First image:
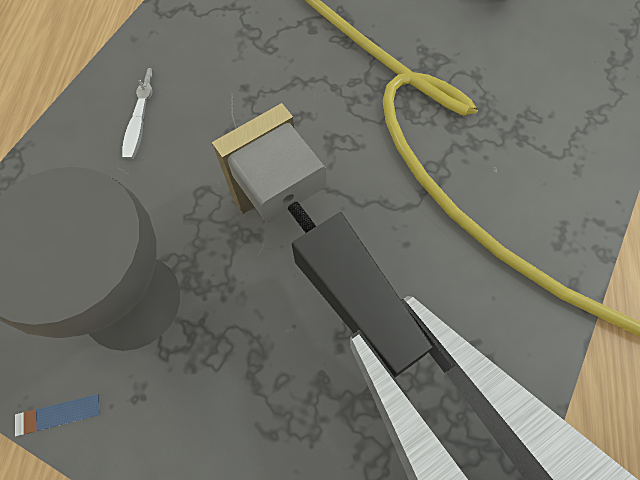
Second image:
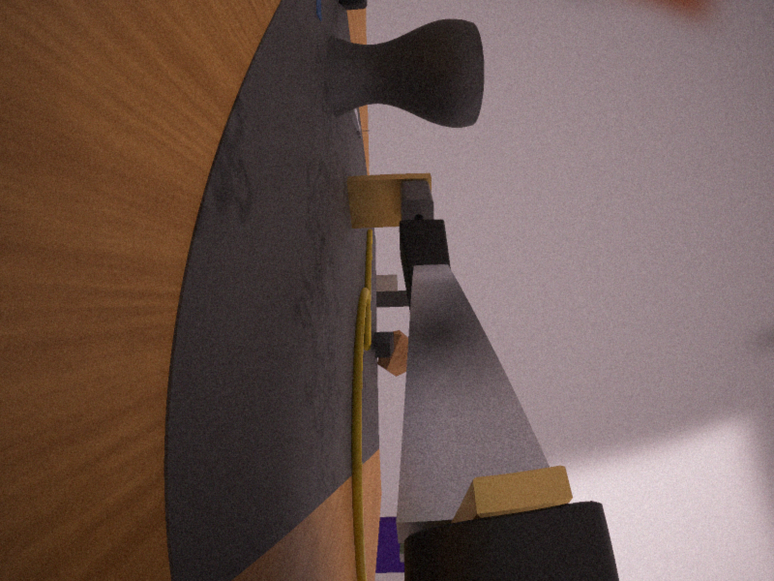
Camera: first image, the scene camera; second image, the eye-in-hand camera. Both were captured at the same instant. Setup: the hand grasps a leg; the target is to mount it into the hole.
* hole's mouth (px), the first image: x=288, y=199
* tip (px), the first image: x=292, y=205
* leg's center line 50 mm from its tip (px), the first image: x=357, y=291
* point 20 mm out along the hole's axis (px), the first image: x=312, y=231
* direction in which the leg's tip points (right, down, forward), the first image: [-0.57, -0.75, 0.34]
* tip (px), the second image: x=418, y=221
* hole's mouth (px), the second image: x=418, y=218
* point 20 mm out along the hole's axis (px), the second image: x=421, y=234
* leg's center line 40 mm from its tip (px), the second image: x=424, y=258
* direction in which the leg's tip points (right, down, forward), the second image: [-0.01, -0.65, 0.76]
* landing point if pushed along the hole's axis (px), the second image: x=418, y=218
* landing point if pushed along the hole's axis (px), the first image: x=288, y=199
